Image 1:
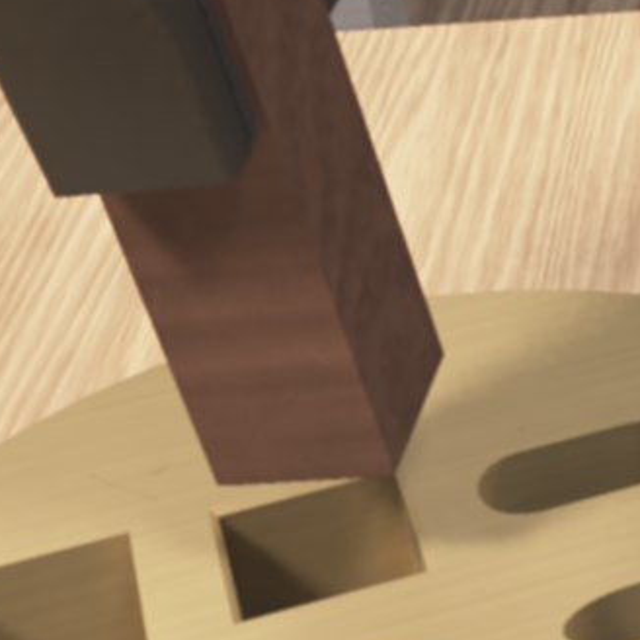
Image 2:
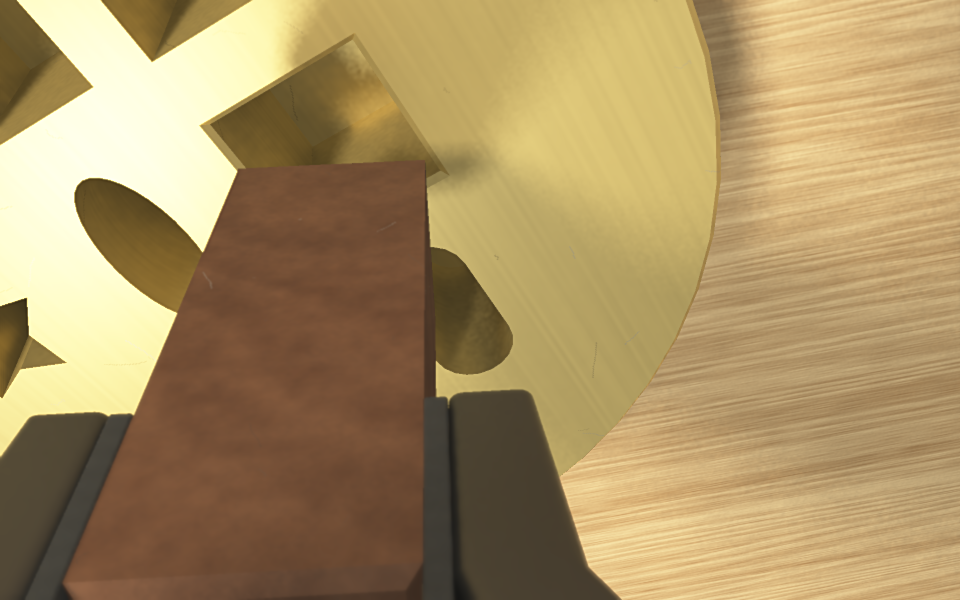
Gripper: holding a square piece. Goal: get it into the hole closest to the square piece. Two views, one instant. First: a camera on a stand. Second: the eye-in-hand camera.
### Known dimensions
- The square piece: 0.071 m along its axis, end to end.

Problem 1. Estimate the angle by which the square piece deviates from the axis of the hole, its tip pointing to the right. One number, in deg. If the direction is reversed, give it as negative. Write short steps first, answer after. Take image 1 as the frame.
Tip at (336, 425)
30 mm back along its center line: (264, 234)
If it were straight, that would be at (292, 224)
The difference has a component of 29.2 px to the left
At about 8.36 px/mm, that's 29.2 / 8.36 = 3.5 mm
Its tail end leans asin(3.5 / 30) = 7° that way, so its tip points to the right
=> 7

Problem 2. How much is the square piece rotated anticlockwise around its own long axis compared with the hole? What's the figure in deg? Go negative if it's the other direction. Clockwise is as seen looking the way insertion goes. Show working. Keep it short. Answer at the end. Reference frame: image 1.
Across its tip, its midline runs from (258, 430) to (414, 420)
Matched to the hole, that would run from (255, 455) to (415, 396)
So it's rolled about 27° clockwise
=> -27

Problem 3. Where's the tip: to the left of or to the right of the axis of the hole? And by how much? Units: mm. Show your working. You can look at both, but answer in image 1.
Tip at (336, 425), hole at (319, 537)
Gap along the axis ≈ 16.9 mm
Pushed straight in, it lands at (358, 531)
Its miss has a component of 39.6 px to the right
Scale that way ≈ 7.81 px/mm
Offset = 39.6 / 7.81 = 5.1 mm
=> Right, 5.1 mm

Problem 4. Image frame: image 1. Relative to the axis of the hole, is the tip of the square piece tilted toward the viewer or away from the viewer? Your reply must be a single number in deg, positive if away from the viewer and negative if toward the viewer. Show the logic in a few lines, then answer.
Tip at (336, 425)
30 mm back along its center line: (264, 234)
If it were straight, that would be at (292, 224)
The difference has a component of 2.2 px toward the viewer
At about 4.01 px/mm, that's 2.2 / 4.01 = 0.5 mm
Its tail end leans asin(0.5 / 30) = 1° that way, so its tip points away from the viewer
=> 1
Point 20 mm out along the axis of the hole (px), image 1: (291, 412)
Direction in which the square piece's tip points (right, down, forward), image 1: [0.21, 0.84, 0.51]
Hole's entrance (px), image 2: (328, 151)
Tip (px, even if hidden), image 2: (342, 242)
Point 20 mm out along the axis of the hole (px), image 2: (326, 224)
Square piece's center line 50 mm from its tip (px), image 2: (300, 501)
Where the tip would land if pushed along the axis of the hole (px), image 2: (342, 180)

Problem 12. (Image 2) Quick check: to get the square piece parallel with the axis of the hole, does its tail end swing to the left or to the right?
Right

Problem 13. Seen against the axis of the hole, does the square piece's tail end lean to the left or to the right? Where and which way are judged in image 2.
Left
